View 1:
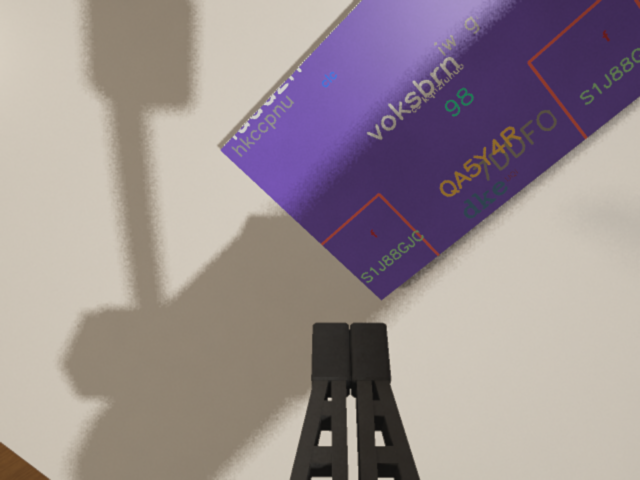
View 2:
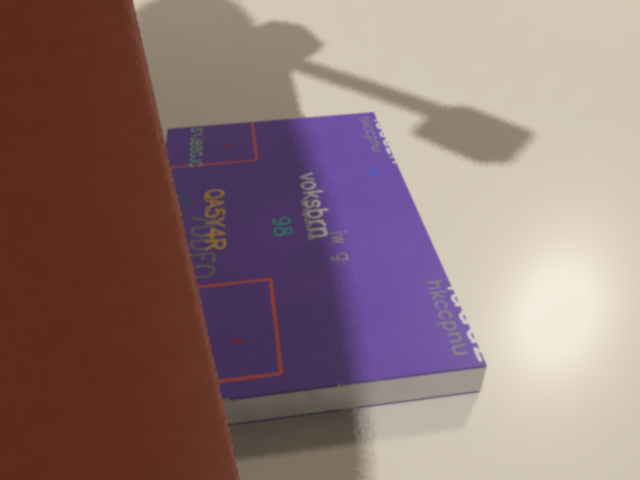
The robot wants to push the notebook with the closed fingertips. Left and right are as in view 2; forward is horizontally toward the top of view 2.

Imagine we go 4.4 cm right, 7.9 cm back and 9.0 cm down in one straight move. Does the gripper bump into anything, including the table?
Yes
